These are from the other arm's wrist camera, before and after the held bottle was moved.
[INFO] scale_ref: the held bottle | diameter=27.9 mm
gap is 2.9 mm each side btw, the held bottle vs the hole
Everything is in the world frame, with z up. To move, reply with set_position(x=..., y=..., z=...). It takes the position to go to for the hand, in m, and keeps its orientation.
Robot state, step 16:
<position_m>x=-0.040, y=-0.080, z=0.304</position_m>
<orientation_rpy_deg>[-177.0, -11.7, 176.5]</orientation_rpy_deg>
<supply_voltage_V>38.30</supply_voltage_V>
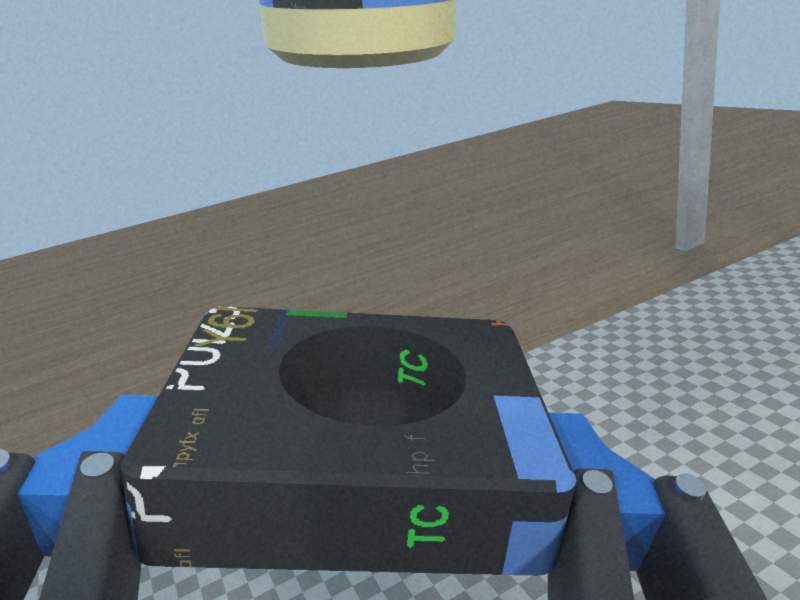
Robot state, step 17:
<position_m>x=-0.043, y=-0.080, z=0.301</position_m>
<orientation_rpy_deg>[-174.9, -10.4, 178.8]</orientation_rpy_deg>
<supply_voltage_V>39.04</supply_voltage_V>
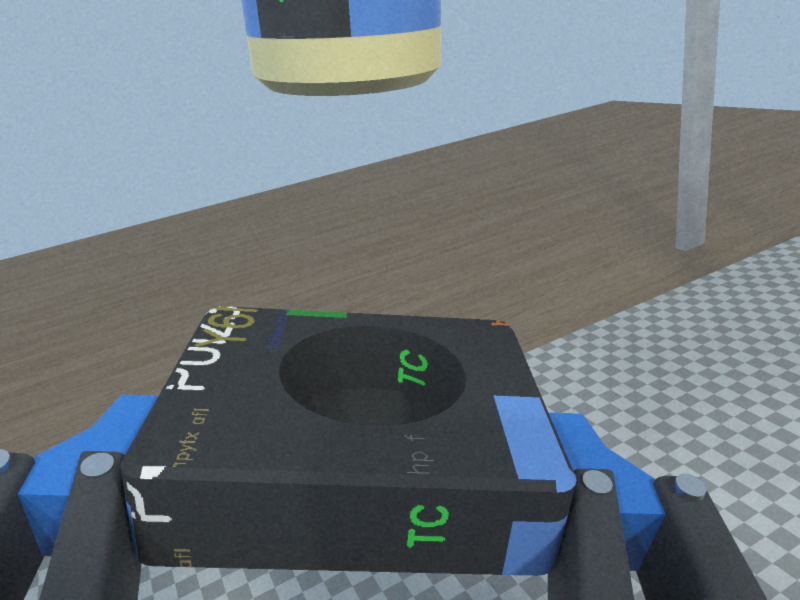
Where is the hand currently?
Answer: x=-0.043, y=-0.080, z=0.301
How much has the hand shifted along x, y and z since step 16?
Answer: x=-0.003, y=0.000, z=-0.003
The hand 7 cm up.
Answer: set_position(x=-0.043, y=-0.080, z=0.371)
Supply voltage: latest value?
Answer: 39.04 V
